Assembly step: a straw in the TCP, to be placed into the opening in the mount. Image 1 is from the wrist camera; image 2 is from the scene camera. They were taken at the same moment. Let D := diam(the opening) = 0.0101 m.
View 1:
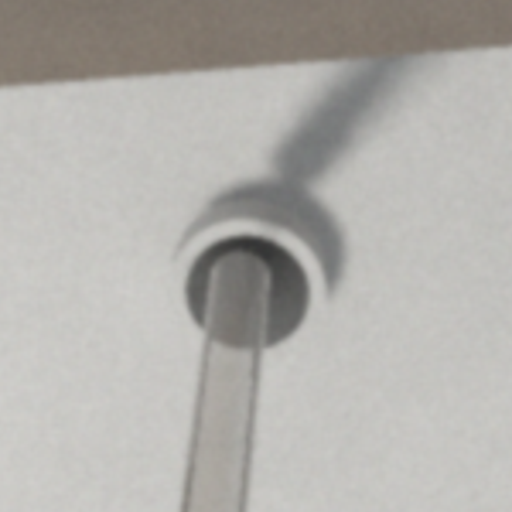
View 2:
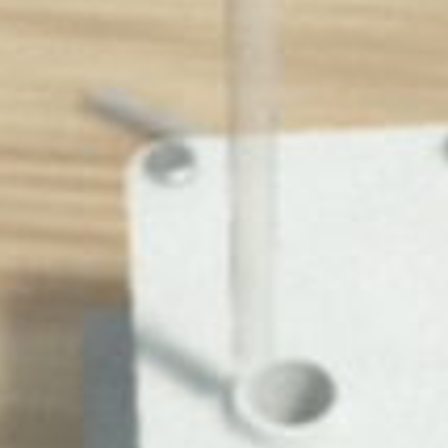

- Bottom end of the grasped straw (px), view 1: [240, 278]
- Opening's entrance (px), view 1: [247, 293]
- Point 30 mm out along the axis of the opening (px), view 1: [227, 478]
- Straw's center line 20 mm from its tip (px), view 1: [226, 400]
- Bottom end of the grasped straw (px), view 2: [252, 353]
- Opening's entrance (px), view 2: [291, 392]
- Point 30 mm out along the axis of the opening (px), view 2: [294, 192]
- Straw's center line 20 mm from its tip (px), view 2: [251, 219]
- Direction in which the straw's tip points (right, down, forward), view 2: [0.02, 0.61, 0.79]
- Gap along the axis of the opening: 6 mm
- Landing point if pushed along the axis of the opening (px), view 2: [253, 392]
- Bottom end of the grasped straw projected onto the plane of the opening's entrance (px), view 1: [244, 243]
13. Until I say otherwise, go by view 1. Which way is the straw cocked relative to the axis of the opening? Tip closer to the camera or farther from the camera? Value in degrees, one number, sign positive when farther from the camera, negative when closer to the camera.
0
